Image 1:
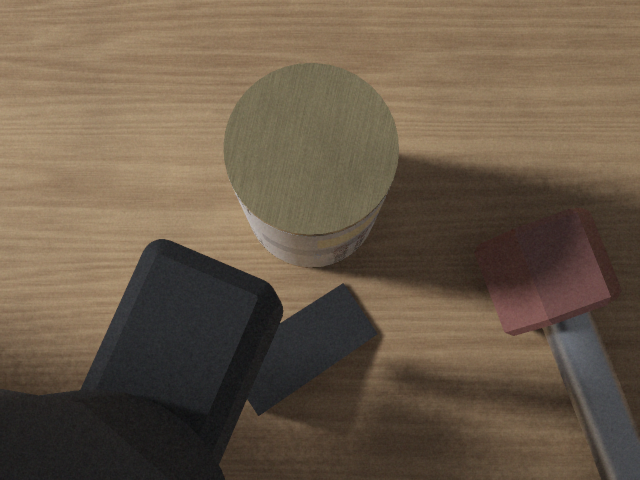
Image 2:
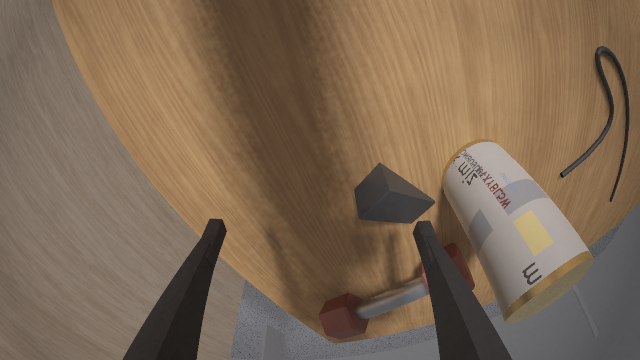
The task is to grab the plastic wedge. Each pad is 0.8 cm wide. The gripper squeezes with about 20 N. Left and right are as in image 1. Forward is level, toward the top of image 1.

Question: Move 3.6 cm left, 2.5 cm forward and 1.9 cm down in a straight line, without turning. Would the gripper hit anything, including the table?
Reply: No.
